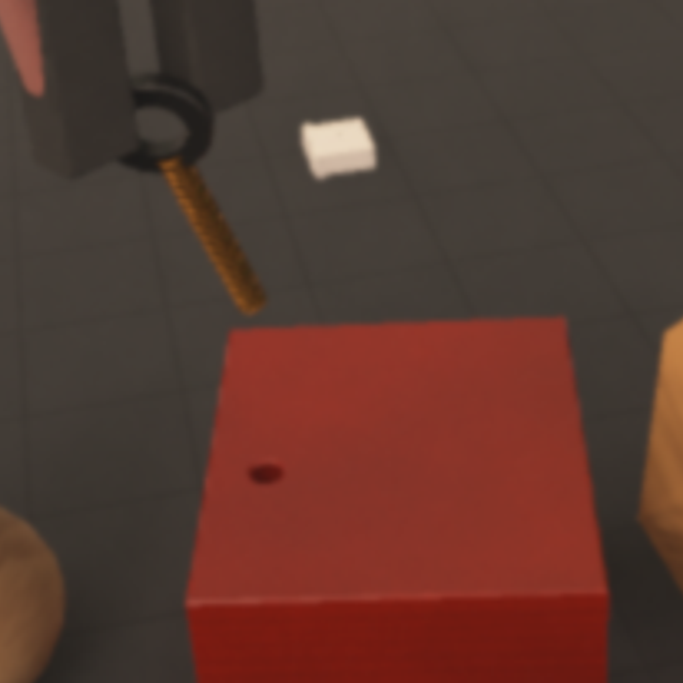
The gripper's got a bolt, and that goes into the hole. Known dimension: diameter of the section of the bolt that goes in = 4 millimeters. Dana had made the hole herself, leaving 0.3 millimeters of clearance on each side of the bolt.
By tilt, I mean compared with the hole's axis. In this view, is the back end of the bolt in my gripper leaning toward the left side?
Yes
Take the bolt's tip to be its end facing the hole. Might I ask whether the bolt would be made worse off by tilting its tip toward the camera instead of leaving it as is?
No
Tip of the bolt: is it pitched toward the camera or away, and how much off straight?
Away, 13°
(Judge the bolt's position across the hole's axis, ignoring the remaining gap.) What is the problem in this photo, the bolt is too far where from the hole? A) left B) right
B
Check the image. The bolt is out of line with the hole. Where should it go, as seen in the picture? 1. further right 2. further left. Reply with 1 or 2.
2
